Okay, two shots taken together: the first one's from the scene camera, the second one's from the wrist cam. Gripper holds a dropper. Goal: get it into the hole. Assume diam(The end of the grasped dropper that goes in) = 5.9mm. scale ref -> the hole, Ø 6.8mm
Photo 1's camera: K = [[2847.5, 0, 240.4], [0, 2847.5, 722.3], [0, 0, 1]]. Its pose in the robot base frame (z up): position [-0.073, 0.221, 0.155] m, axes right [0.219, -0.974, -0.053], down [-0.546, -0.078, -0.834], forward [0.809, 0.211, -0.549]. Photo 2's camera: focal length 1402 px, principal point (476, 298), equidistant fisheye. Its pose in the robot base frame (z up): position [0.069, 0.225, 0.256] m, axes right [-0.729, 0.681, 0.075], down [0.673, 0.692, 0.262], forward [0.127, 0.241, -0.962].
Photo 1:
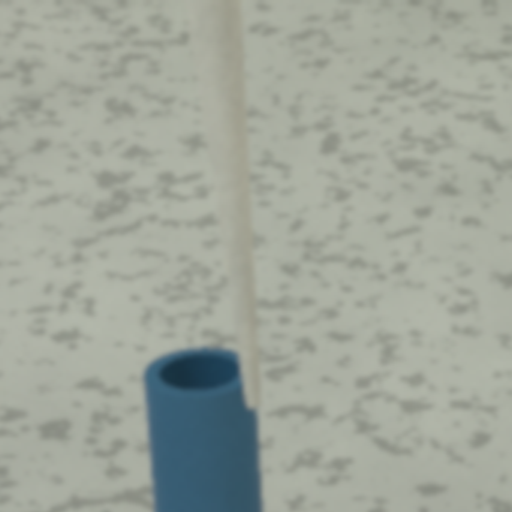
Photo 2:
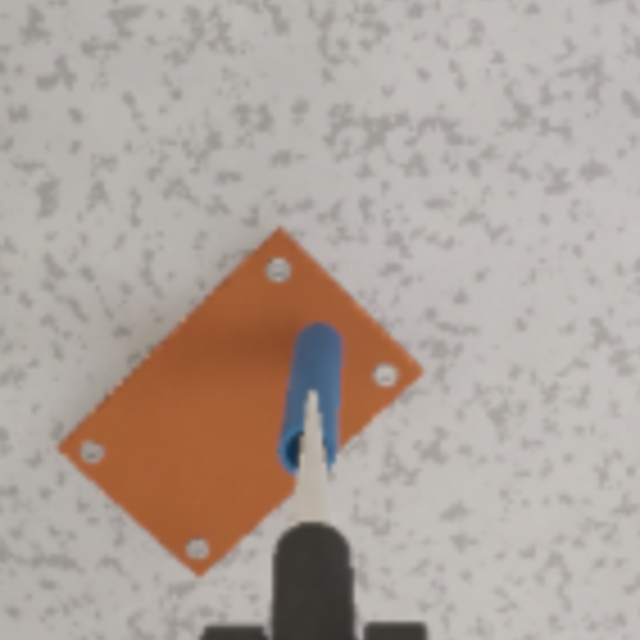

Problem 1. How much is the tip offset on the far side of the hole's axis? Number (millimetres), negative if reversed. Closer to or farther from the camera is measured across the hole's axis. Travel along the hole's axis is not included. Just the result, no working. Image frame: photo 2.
-10.0
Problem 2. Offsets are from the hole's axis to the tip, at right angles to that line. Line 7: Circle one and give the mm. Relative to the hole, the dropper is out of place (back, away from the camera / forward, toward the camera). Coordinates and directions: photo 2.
Forward, toward the camera, 10.0 mm
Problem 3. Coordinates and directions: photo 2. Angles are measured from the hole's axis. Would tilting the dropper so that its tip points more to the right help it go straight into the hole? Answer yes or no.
yes
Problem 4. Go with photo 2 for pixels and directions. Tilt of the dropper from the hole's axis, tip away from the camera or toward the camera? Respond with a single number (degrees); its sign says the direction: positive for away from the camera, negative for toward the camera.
-0.9
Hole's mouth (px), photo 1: (199, 371)
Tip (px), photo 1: (253, 404)
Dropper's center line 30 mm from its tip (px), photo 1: (217, 43)
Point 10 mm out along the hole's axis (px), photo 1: (191, 260)
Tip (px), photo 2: (312, 394)
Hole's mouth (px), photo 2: (307, 451)
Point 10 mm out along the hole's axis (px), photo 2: (304, 475)
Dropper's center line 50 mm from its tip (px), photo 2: (312, 537)
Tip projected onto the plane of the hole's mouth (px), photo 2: (312, 391)
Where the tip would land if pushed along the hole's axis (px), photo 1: (254, 418)
